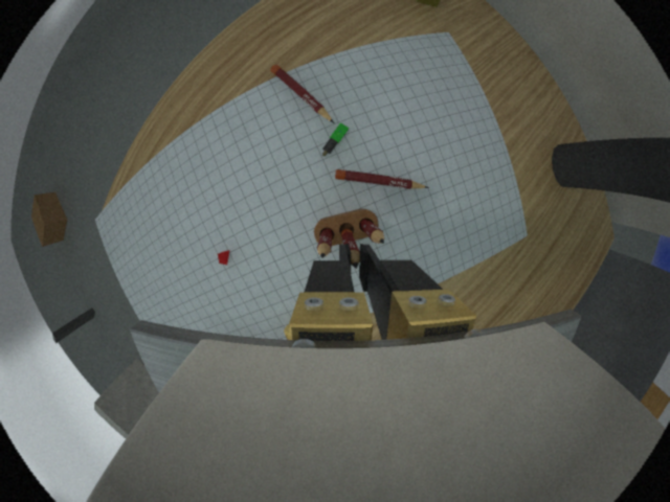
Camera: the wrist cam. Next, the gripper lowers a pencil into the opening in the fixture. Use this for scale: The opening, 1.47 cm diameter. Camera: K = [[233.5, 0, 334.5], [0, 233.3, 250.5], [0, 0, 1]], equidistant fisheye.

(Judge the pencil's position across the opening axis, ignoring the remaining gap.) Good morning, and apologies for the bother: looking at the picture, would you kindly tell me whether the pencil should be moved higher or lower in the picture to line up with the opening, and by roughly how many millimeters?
Higher, by 4 mm
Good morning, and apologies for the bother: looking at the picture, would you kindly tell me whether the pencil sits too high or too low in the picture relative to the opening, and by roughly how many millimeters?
Too low, by 4 mm
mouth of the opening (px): (346, 229)
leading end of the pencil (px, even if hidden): (346, 234)
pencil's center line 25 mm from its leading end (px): (348, 239)
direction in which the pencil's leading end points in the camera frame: [0.00, -0.24, 0.97]
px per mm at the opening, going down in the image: 1.0
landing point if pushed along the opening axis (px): (346, 234)
